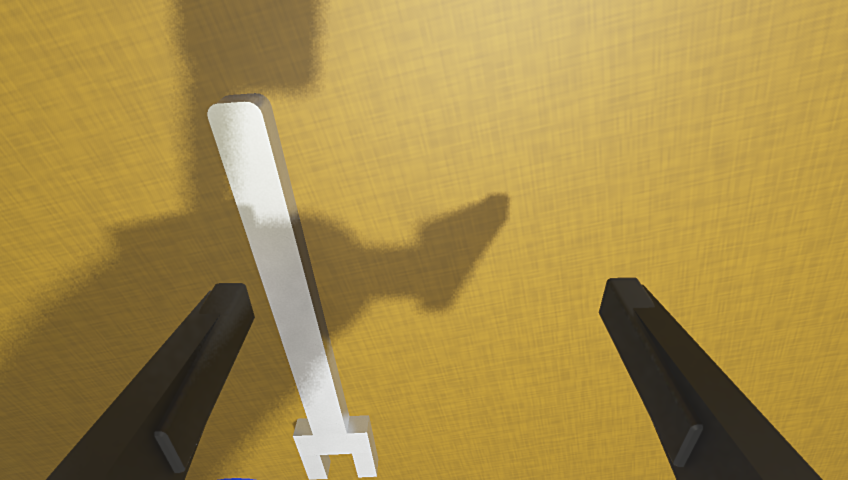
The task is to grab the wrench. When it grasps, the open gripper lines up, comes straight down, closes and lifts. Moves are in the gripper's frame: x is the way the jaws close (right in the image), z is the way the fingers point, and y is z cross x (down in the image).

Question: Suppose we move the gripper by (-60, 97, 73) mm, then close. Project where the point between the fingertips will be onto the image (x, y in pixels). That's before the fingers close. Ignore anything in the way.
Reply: (308, 355)

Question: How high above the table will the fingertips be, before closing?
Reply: 7 mm

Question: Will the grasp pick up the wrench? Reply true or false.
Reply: true
